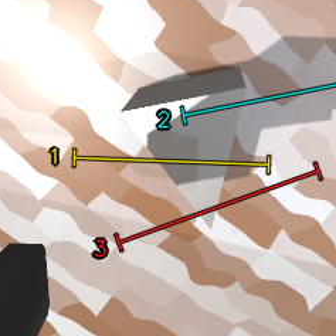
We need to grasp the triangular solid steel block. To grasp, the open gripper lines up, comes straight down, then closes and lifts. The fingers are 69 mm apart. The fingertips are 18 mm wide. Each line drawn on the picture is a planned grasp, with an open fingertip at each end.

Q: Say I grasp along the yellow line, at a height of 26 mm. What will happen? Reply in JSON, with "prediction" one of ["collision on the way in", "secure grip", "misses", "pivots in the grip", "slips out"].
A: {"prediction": "secure grip"}
